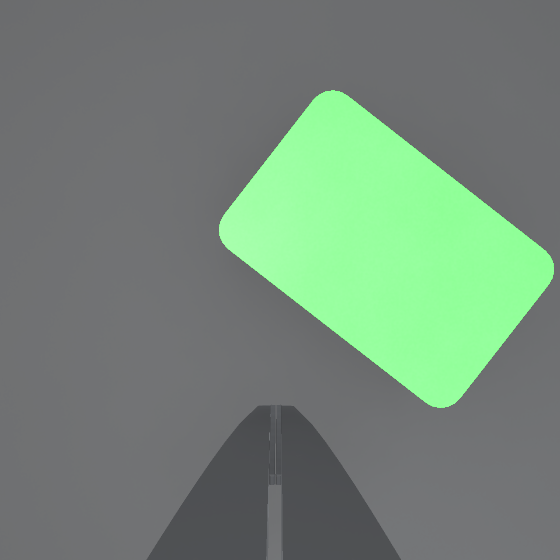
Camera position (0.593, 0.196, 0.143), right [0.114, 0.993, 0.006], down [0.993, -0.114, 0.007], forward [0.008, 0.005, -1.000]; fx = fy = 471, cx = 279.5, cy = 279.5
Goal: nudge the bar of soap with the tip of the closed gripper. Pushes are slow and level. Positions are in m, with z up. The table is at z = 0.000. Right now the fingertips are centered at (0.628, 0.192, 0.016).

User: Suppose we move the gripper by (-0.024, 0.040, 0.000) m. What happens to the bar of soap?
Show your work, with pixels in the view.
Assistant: The push goes from (275, 409) to (413, 306).
In the view, it goes mostly right.
The center of mass is at (377, 251).
The push's line passes below the center of mass.
Pushing right, below the center of mass, turns it counterclockwise.
Answer: It slides, and turns counterclockwise by about 25° (seen from above).
